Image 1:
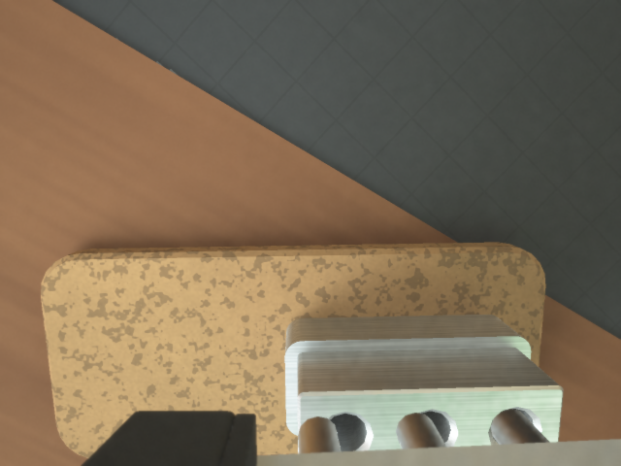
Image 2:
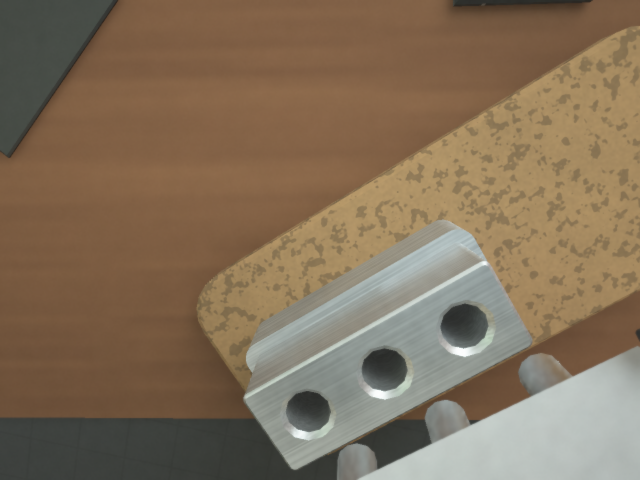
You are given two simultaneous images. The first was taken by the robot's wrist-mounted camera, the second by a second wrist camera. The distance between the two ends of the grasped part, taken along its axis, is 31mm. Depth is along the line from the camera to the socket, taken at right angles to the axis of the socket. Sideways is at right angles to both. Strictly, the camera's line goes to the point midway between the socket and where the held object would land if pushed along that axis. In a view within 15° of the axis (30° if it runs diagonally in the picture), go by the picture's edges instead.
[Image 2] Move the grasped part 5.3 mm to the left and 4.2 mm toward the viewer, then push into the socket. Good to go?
Yes. It's already straight, so go ahead.
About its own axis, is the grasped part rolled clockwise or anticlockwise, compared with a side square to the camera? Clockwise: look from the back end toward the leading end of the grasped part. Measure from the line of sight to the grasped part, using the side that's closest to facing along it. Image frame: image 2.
anticlockwise
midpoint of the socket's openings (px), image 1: (430, 434)
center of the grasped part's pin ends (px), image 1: (414, 430)
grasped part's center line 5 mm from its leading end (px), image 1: (428, 457)
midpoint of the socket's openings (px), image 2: (384, 372)
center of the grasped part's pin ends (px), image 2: (445, 418)
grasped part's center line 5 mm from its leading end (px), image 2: (455, 445)
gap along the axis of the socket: 6.7 mm
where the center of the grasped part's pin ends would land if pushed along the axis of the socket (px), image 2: (432, 389)
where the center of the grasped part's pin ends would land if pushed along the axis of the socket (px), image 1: (401, 400)
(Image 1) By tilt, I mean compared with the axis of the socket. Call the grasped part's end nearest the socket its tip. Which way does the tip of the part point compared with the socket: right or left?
Left
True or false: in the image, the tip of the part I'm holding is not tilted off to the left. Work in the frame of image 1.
False
